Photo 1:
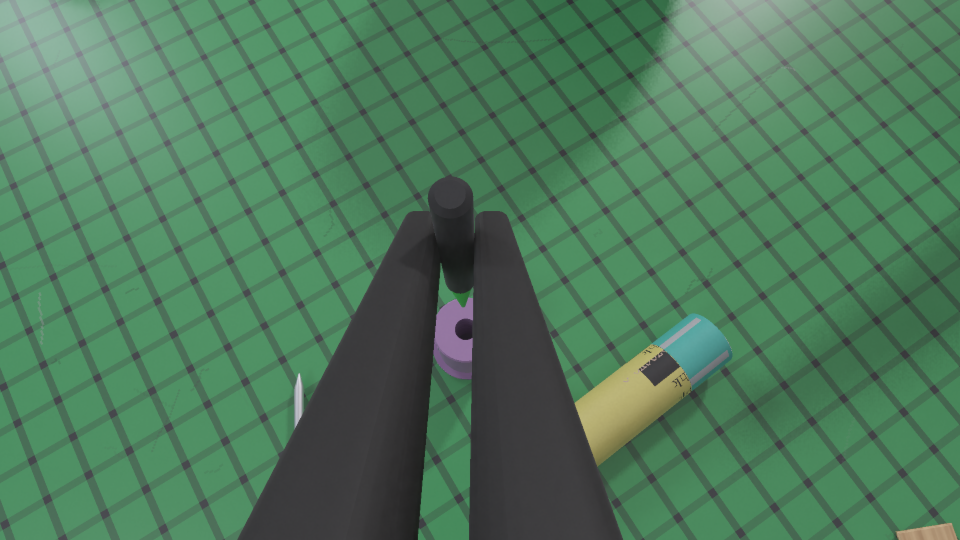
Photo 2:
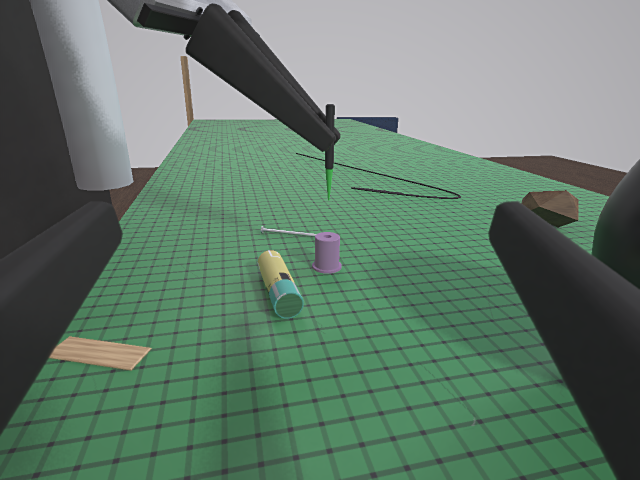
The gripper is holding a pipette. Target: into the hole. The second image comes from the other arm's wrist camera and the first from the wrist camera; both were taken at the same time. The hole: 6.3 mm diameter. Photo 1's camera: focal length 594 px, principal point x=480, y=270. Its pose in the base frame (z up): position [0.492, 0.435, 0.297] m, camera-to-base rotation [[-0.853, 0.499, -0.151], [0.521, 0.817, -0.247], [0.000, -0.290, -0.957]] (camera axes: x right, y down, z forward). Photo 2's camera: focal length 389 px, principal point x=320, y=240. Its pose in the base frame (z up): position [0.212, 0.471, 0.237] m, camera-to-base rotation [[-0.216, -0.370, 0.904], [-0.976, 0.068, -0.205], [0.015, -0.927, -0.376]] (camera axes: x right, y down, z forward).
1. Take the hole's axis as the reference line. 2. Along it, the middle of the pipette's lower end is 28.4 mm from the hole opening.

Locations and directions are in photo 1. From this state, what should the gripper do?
It's lined up and straight, so push it straight in.
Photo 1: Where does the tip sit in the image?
x=463, y=305
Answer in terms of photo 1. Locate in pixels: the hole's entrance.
x=465, y=329
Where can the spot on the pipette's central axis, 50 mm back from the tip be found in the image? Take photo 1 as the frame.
x=455, y=235
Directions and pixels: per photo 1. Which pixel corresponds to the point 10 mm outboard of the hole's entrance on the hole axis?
x=464, y=322
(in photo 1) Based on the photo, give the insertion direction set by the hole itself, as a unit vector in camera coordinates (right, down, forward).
[0.00, 0.29, 0.96]
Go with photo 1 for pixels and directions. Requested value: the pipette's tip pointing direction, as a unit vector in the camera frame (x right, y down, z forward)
[0.00, 0.28, 0.96]
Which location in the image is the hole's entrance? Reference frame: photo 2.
x=327, y=236
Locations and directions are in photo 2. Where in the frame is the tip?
x=328, y=200
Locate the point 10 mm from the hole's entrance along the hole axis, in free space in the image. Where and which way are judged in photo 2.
x=327, y=223
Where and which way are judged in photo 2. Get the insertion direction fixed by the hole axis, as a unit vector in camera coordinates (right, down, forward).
[-0.01, 0.93, 0.38]
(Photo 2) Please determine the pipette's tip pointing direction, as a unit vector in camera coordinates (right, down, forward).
[-0.01, 0.93, 0.37]
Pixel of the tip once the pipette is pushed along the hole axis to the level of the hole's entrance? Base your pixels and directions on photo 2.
x=327, y=236
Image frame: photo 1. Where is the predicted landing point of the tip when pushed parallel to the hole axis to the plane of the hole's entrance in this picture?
x=465, y=328
